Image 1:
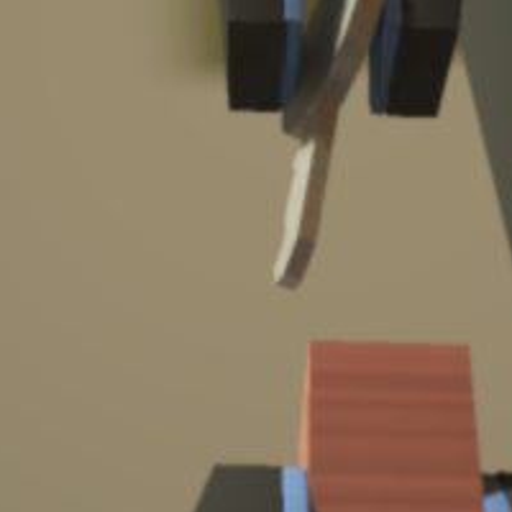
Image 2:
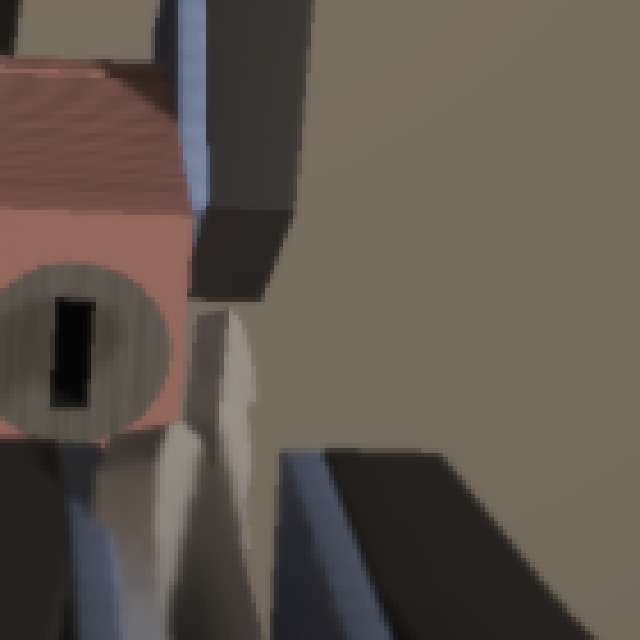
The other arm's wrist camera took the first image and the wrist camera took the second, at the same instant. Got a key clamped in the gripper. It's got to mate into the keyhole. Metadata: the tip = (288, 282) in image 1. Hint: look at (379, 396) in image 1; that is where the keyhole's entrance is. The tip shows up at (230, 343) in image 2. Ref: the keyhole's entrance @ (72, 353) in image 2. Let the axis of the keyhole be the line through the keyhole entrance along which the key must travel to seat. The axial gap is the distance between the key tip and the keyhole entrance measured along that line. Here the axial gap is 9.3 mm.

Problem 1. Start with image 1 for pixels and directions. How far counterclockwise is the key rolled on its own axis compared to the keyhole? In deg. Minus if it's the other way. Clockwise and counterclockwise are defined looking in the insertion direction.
19

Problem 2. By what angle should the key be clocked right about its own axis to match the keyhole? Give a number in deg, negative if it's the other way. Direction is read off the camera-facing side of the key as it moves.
-19
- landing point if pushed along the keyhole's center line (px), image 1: (287, 362)
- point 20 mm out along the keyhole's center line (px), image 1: (373, 235)
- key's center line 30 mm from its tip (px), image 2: (204, 629)

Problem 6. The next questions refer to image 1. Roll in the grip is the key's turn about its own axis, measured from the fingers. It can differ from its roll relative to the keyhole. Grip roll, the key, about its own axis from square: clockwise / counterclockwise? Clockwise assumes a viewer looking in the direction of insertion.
counterclockwise
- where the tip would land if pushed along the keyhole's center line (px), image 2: (218, 275)

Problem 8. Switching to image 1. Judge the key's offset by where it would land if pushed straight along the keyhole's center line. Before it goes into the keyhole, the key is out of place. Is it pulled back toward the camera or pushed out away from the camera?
Pulled back

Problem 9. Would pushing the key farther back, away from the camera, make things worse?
No

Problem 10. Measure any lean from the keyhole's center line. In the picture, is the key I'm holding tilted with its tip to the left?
Yes
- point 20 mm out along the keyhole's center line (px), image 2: (80, 521)

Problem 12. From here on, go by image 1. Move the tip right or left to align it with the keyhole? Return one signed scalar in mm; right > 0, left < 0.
9.3

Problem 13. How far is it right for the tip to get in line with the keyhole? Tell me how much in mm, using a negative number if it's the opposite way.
9.3

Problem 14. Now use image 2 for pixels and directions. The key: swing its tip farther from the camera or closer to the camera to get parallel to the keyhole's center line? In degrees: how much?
closer, 1°
